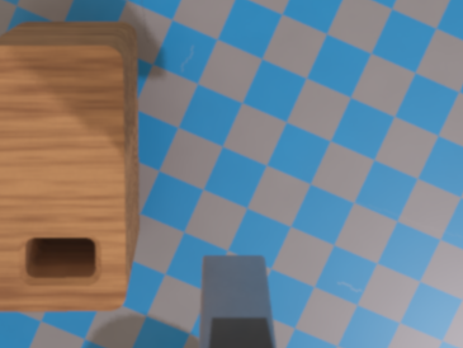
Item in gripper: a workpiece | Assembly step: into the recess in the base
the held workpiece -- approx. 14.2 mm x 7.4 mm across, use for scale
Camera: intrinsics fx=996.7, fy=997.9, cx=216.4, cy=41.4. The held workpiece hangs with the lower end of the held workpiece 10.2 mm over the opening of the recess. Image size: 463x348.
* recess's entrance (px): (59, 259)
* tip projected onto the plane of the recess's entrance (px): (232, 254)
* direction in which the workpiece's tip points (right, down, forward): [0.00, -0.15, 0.99]
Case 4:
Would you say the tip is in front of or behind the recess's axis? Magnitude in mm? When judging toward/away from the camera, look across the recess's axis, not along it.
in front, 8 mm
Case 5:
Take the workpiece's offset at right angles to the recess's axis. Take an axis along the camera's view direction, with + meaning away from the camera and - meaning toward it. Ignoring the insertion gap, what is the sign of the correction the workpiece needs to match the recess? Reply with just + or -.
+
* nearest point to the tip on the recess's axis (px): (53, 275)
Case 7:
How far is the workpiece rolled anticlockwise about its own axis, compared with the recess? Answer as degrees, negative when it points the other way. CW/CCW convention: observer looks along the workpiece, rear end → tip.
-0.4
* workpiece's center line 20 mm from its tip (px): (235, 305)
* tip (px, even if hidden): (233, 269)
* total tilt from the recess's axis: 1.0 deg
